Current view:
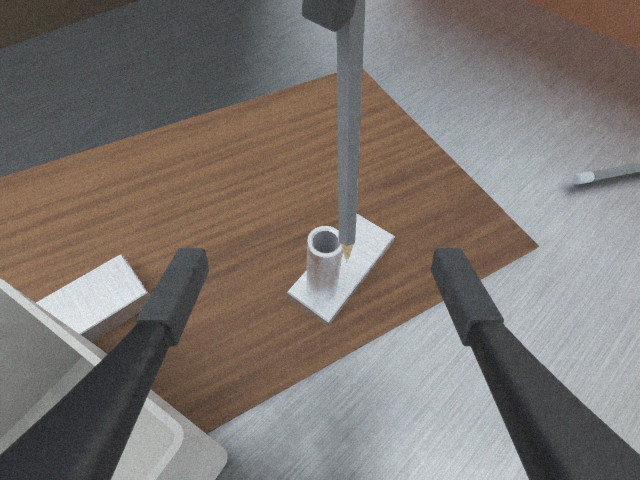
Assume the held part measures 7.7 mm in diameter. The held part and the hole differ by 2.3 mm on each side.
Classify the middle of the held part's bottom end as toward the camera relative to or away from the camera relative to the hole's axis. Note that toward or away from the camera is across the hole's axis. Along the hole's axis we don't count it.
toward
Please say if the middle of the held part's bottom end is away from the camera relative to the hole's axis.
no
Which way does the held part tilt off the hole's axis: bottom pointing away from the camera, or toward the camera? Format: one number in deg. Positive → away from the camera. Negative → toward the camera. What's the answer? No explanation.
-6
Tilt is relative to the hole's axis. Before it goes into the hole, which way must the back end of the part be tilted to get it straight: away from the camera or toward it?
The back end must be tilted 6° toward the camera.
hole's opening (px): (325, 240)
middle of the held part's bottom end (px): (346, 262)
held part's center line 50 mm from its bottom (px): (348, 176)
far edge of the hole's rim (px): (327, 229)
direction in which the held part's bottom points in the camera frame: [0.04, 0.64, 0.77]
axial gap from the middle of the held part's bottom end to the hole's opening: 0.002 m
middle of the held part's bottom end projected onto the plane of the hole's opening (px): (346, 264)
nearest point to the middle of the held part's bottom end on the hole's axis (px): (325, 238)
